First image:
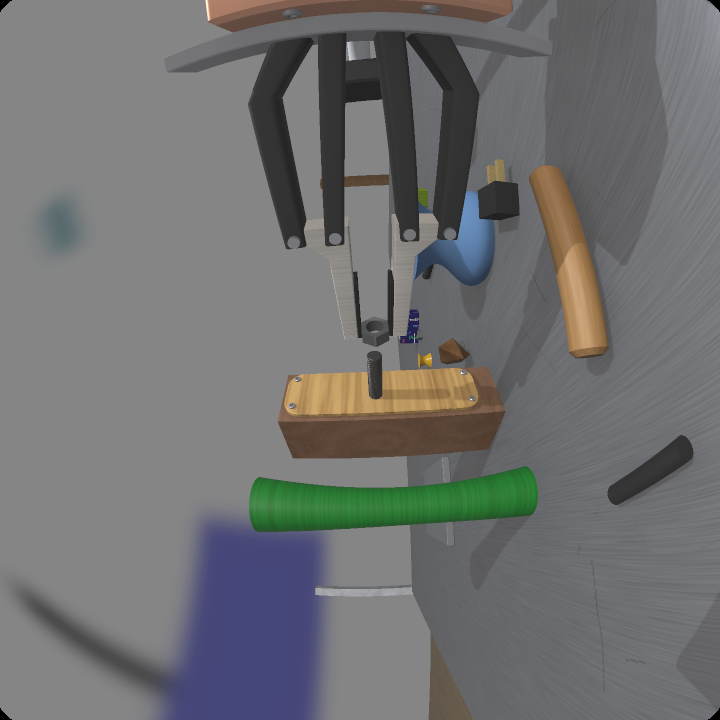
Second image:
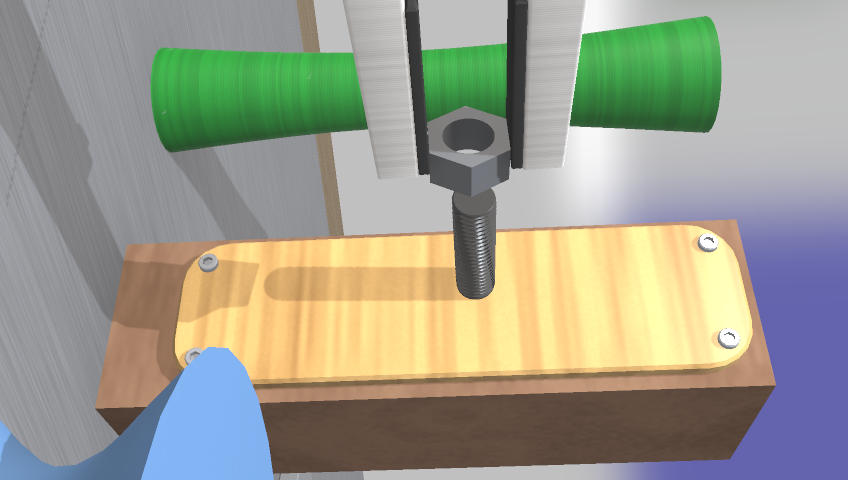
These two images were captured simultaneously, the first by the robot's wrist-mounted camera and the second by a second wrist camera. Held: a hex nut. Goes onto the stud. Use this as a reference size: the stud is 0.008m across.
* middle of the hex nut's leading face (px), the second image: (468, 166)
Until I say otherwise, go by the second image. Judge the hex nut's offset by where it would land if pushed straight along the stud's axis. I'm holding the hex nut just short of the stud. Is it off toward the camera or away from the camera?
It's off toward the camera.
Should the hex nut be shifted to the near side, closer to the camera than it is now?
No
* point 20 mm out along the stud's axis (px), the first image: (373, 322)
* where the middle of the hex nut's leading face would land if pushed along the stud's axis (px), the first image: (376, 353)
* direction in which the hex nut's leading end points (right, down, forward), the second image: [0.02, 0.67, 0.74]
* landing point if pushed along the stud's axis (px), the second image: (468, 204)
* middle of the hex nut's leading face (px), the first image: (375, 336)
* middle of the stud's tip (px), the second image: (474, 198)
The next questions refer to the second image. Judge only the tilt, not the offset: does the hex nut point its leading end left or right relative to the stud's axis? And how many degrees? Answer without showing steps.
left, 2 deg
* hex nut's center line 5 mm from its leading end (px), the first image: (375, 329)
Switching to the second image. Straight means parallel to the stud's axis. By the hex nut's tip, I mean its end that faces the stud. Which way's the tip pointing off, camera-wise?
Toward the camera.
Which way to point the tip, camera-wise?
Away from the camera.
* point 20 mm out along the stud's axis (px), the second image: (472, 123)
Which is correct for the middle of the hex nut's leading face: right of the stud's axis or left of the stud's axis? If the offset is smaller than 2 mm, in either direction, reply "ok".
ok
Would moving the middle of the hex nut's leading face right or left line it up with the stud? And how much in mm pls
right, 1 mm
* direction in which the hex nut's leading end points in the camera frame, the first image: [0.09, 0.65, 0.76]
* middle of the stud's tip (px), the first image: (374, 355)
